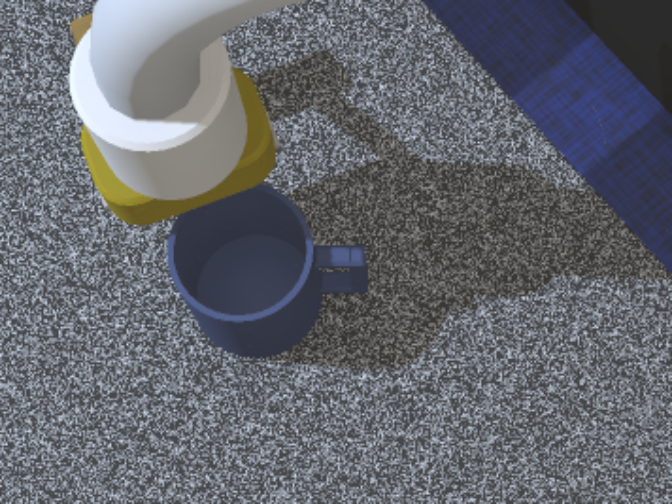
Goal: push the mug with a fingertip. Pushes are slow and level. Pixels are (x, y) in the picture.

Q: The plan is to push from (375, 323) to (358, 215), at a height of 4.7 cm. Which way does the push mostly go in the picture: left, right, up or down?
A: up

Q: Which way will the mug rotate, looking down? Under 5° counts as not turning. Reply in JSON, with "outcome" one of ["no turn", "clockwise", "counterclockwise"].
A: {"outcome": "counterclockwise"}
